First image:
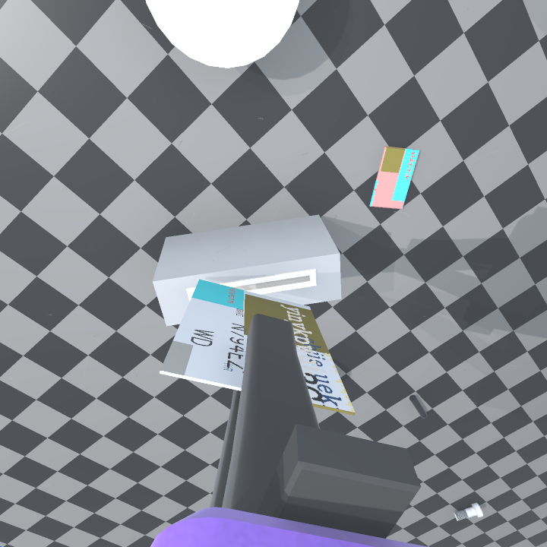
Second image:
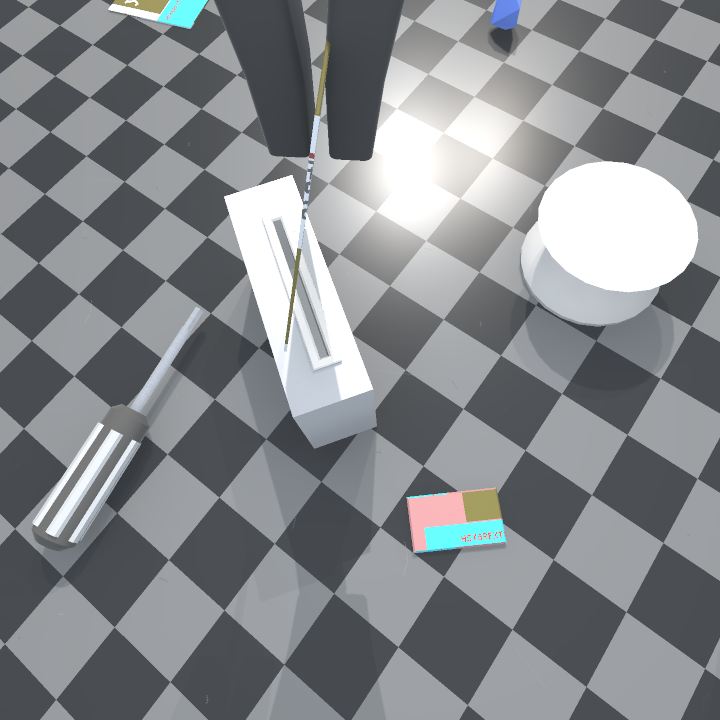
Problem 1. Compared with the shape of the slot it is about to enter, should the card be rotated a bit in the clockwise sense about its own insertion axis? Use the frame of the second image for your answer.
No

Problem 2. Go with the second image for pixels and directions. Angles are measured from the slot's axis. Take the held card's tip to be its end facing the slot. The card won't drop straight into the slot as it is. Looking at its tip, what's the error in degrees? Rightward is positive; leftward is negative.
-14.9°

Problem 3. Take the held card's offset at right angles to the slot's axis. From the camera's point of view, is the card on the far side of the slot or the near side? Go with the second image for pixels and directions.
The near side
